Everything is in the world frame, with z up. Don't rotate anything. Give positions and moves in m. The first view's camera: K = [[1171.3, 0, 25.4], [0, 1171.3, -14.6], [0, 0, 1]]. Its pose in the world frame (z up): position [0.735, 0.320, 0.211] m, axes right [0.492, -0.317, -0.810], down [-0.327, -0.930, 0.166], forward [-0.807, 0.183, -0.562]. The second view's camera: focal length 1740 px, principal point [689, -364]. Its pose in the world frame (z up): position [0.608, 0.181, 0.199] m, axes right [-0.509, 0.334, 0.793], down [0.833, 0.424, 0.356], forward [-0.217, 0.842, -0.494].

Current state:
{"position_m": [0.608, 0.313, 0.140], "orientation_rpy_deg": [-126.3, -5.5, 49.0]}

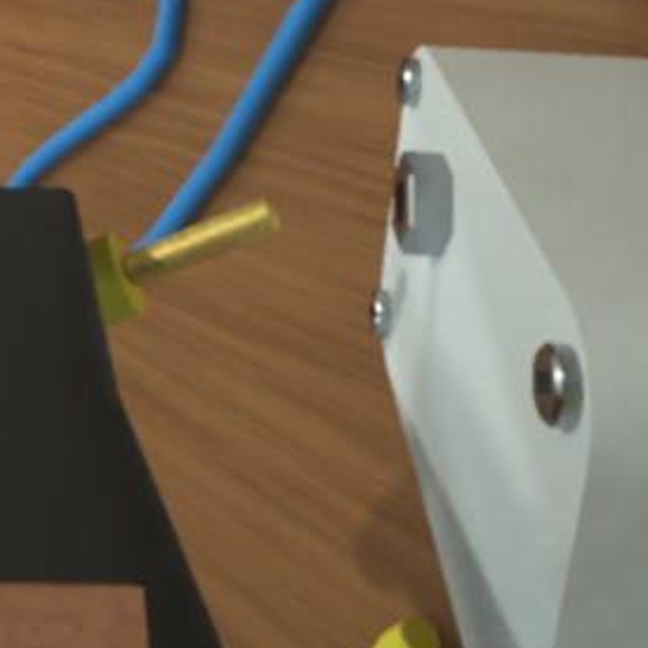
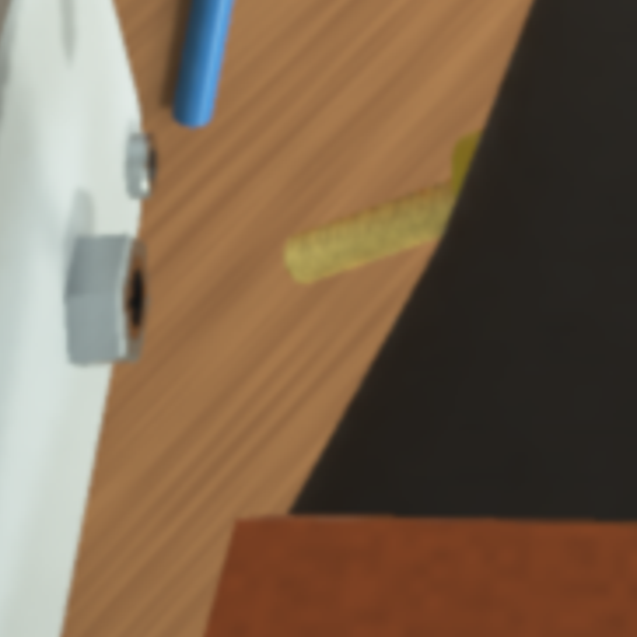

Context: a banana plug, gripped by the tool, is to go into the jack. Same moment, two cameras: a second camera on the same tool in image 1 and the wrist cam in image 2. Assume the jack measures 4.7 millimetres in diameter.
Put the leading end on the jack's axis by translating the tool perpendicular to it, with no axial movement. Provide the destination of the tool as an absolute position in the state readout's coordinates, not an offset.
[0.610, 0.315, 0.140]

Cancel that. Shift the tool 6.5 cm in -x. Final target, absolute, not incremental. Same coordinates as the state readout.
[0.543, 0.313, 0.140]
